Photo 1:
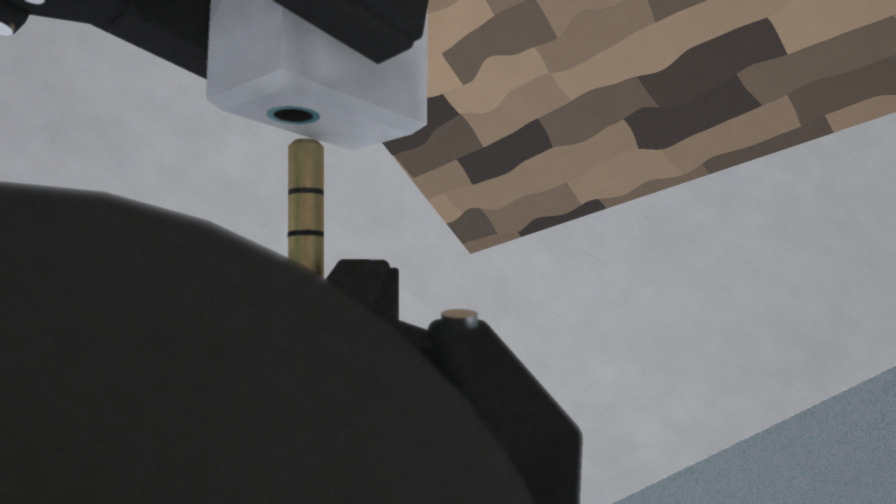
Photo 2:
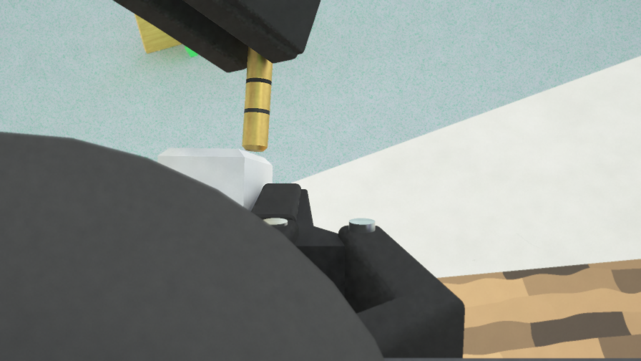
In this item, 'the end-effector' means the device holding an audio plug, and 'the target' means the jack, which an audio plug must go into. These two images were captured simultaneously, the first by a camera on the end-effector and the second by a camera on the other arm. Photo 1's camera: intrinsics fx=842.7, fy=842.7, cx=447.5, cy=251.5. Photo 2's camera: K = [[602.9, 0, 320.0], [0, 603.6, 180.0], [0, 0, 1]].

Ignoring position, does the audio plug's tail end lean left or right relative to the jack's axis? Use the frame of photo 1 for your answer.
Right

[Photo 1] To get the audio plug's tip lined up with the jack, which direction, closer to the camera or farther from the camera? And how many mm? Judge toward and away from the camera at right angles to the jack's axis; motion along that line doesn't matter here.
10.9 mm closer

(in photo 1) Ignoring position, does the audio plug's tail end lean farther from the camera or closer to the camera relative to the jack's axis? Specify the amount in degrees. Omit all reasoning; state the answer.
3 degrees farther

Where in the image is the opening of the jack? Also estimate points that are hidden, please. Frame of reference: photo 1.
[293, 115]

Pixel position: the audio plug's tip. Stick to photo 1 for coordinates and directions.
[305, 141]

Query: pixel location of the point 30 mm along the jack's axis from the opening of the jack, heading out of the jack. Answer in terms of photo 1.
[287, 293]

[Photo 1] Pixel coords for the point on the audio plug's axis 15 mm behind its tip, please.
[306, 223]

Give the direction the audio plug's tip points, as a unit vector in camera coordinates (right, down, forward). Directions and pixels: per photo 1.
[-0.02, -0.99, 0.12]

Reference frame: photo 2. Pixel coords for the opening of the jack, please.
[217, 151]

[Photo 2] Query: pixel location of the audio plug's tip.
[254, 150]

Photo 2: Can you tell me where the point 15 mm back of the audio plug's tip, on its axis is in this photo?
[258, 90]

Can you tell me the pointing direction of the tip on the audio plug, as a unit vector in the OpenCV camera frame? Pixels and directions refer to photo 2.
[-0.05, 0.99, -0.09]

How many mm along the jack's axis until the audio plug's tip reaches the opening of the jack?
1.0 mm

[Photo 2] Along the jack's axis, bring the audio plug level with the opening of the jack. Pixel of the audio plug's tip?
[254, 154]

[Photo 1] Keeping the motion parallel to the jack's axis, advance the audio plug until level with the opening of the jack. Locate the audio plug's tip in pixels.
[306, 136]
